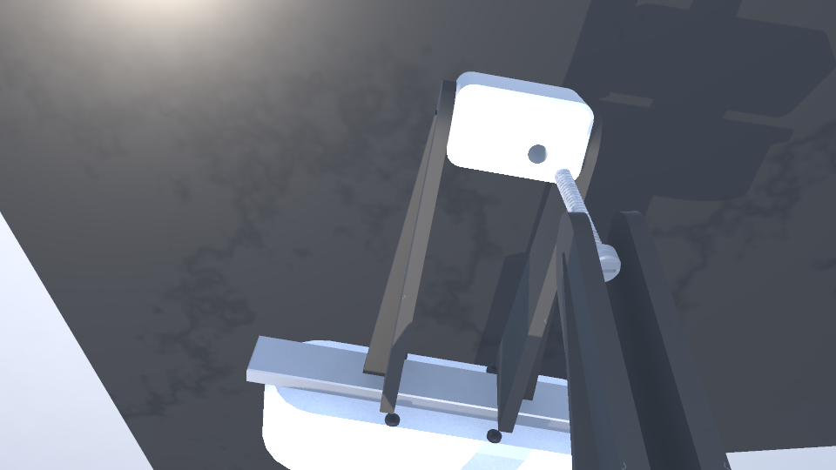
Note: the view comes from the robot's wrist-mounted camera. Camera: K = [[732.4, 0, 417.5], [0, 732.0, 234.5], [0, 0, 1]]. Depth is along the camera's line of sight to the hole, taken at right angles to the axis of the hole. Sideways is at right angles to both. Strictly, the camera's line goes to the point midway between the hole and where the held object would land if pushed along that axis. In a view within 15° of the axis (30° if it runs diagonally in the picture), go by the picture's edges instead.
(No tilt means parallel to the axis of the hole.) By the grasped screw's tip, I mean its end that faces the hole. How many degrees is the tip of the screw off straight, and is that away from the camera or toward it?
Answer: 23°, toward the camera

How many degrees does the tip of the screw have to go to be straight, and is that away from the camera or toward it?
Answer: 23°, away from the camera

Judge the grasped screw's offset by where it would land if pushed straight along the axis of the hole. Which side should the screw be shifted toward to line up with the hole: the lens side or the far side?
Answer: the lens side

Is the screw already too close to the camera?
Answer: No
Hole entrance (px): [537, 154]
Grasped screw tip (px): [562, 174]
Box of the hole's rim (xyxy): [527, 144, 547, 163]
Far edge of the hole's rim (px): [542, 162]
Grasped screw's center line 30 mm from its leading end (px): [601, 265]
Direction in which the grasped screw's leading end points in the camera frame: [-0.12, -0.67, 0.73]
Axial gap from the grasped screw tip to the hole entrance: 13.6 mm
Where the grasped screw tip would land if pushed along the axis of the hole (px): [553, 159]
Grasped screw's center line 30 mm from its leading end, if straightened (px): [585, 219]
